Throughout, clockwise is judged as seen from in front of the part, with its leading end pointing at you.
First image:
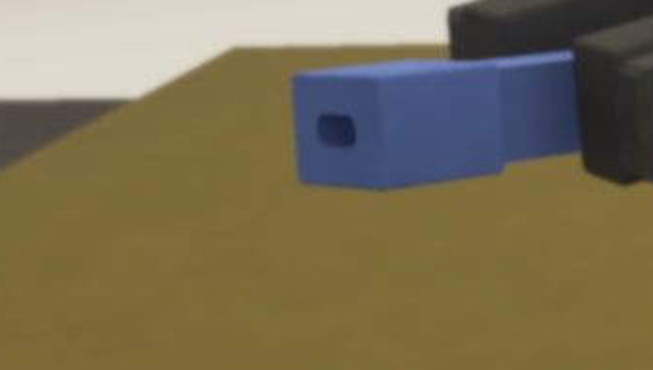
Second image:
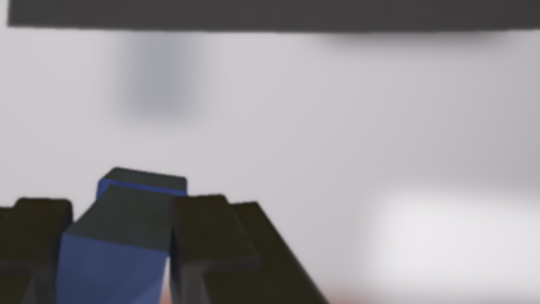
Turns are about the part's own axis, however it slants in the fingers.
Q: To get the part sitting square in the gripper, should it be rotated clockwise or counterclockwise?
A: Clockwise
